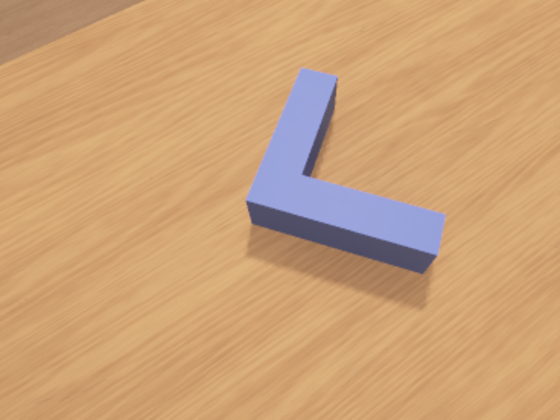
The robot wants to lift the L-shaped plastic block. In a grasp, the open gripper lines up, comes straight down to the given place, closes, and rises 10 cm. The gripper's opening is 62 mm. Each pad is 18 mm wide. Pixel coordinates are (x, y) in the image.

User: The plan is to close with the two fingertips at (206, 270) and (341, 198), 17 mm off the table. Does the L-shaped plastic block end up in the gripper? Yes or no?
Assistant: No
